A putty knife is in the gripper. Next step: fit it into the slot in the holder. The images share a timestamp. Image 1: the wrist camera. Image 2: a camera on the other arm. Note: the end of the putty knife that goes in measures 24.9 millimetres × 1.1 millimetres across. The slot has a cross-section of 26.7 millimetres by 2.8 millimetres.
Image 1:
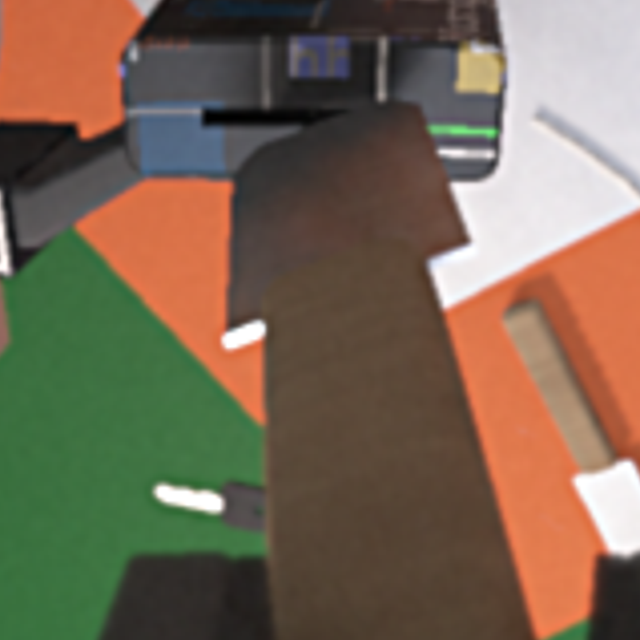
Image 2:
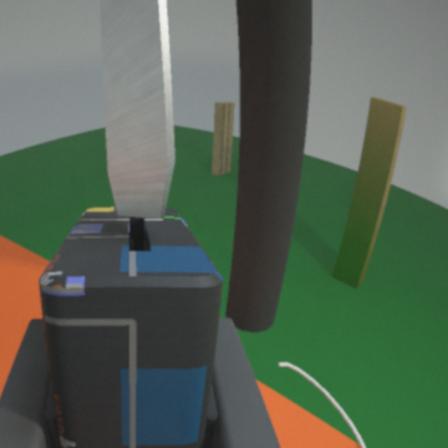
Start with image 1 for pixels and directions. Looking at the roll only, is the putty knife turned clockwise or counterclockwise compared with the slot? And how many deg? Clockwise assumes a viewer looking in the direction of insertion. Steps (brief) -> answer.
Across its tip, its midline runs from [260, 146] to [386, 99]
Matched to the slot, that would run from [255, 124] to [390, 122]
So it's rolled about 21° counterclockwise
Answer: 21 degrees counterclockwise
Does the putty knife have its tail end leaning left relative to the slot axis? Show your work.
Tip at [323, 122]
50 mm back along its center line: [347, 282]
If it were straight, that would be at [286, 306]
The difference has a component of 54.4 px right
At about 10.43 px/mm, that's 54.4 / 10.43 = 5.2 mm
Its tail end leans asin(5.2 / 50) = 6° that way, so its tip points left
Answer: no
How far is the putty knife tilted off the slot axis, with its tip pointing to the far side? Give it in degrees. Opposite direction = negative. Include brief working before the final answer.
If it were straight, the putty knife would be seen about 21° from end-on
It's seen about 18° from end-on
Its tail end leans 21 - 18 = 3° to the near side, so its tip points to the far side
Answer: 3
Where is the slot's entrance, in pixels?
[302, 117]
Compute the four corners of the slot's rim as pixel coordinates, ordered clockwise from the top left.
[200, 107], [405, 110], [404, 130], [201, 127]
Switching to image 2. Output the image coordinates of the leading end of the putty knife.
[137, 216]
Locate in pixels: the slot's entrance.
[138, 230]
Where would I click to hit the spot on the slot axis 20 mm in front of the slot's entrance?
[138, 102]
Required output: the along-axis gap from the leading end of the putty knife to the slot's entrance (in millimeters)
1.6
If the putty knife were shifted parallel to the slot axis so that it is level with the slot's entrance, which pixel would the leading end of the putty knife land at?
[137, 226]
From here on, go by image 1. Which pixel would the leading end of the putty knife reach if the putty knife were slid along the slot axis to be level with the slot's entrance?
[324, 118]
